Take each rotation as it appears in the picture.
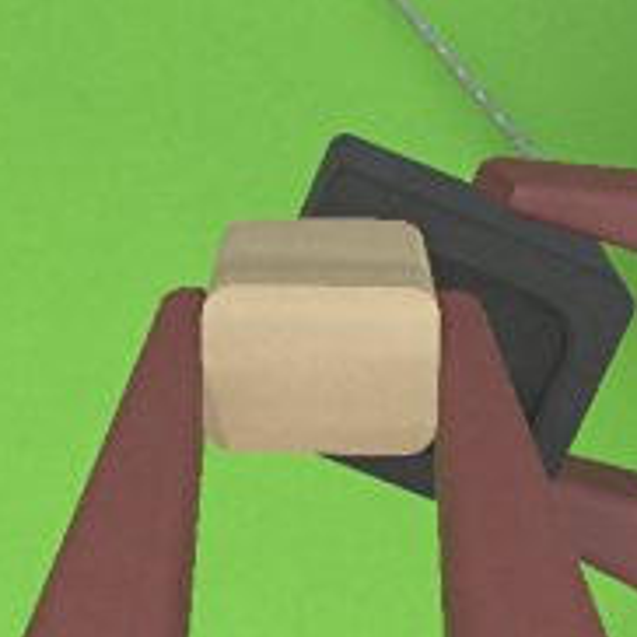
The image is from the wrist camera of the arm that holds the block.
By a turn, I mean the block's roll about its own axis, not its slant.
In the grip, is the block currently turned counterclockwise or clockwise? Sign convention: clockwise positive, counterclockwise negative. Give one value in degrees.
0
